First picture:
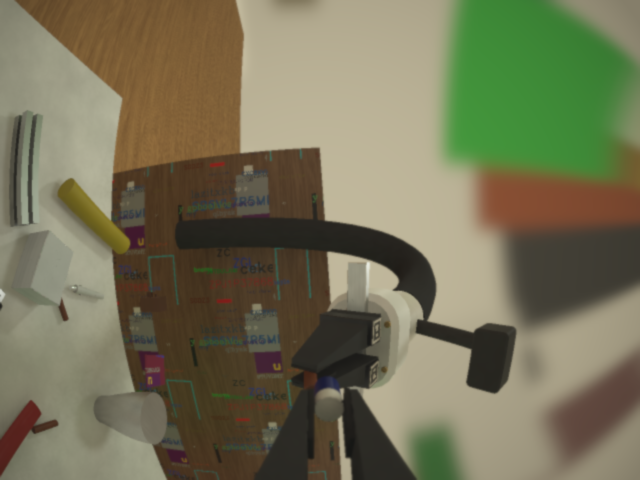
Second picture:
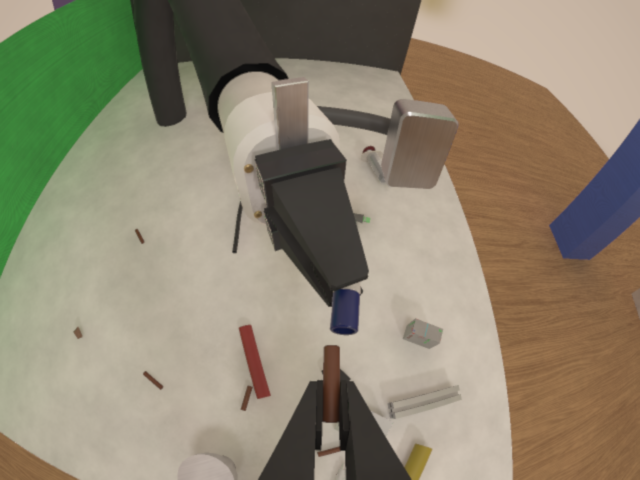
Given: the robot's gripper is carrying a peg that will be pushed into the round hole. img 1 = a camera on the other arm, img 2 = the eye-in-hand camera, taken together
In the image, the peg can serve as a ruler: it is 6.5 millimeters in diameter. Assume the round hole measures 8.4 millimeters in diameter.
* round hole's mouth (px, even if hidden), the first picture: (326, 387)
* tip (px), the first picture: (311, 391)
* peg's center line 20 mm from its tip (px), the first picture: (310, 374)
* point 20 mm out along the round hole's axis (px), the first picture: (325, 373)
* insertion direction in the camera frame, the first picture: [0.01, -0.12, -0.99]
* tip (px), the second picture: (331, 346)
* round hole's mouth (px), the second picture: (343, 331)
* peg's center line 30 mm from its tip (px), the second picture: (330, 421)
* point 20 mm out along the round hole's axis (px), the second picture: (339, 382)
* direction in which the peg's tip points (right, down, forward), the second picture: [0.02, -0.84, 0.54]
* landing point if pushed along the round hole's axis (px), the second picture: (332, 335)
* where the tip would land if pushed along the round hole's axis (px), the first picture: (311, 394)
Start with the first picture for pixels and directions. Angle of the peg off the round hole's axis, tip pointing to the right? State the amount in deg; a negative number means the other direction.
+2
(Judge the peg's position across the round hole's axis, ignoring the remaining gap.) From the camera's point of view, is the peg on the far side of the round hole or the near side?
The far side
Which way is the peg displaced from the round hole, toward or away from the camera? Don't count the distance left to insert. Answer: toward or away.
away
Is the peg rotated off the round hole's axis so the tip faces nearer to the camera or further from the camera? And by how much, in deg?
further, 5°
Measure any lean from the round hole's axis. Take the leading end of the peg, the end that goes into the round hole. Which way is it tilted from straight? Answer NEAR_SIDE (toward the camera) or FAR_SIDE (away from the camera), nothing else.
FAR_SIDE
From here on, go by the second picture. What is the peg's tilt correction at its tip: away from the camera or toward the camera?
The tip needs 3° away from the camera.
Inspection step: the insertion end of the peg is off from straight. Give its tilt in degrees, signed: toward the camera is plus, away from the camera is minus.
3°
